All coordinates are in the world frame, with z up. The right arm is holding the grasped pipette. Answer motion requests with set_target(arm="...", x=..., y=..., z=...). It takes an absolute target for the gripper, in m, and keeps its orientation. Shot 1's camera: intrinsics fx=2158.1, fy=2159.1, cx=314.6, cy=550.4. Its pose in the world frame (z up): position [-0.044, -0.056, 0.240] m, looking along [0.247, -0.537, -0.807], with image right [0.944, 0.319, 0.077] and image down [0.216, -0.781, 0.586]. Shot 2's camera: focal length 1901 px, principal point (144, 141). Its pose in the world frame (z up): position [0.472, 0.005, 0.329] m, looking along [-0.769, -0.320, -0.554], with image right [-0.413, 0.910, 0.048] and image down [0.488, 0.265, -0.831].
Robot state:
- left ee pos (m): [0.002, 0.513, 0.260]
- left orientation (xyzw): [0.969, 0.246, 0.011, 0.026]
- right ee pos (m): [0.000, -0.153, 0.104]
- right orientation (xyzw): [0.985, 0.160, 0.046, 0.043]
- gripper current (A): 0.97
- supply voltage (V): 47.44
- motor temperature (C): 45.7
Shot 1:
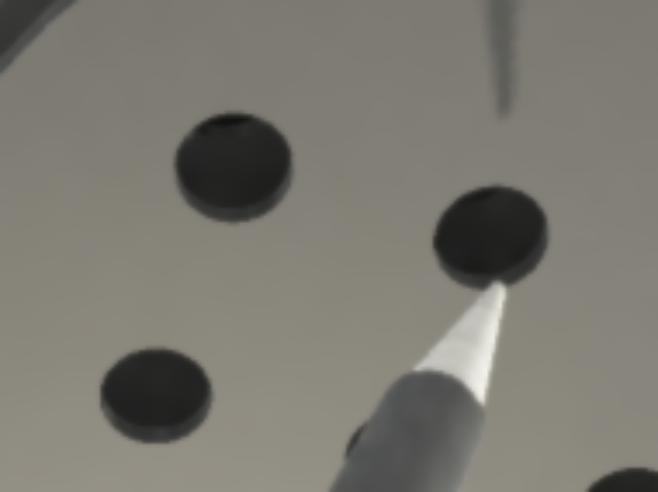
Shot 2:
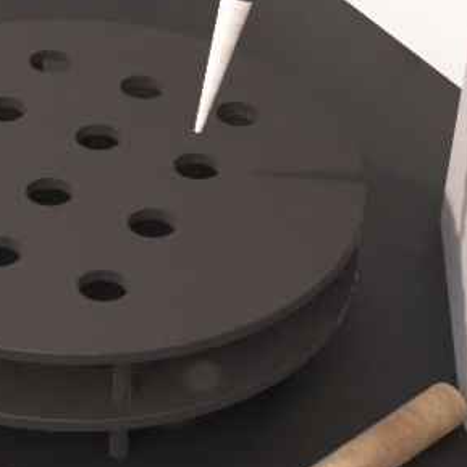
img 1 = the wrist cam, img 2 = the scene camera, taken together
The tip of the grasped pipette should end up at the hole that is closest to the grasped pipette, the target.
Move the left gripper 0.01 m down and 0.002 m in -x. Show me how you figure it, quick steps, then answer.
Now at [0.002, 0.513, 0.260]
Move by [-0.002, 0.000, -0.010]
x: 0.002 - 0.002 = 0.000
y: 0.513 + 0.000 = 0.513
z: 0.260 - 0.010 = 0.250
=> set_target(arm="left", x=0.000, y=0.513, z=0.250)
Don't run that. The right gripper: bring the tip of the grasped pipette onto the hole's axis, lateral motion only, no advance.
set_target(arm="right", x=0.001, y=-0.152, z=0.104)
